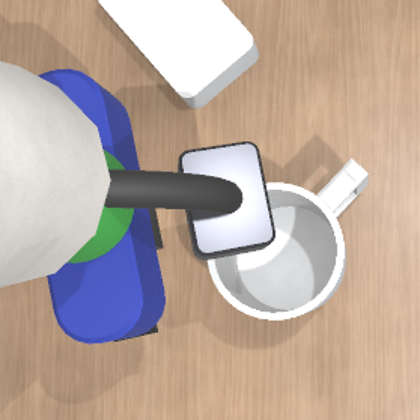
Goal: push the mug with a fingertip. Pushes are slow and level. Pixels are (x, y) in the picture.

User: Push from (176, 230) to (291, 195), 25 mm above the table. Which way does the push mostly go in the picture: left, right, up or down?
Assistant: right

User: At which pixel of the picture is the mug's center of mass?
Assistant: (291, 247)

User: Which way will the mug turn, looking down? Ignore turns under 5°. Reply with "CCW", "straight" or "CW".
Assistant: CW
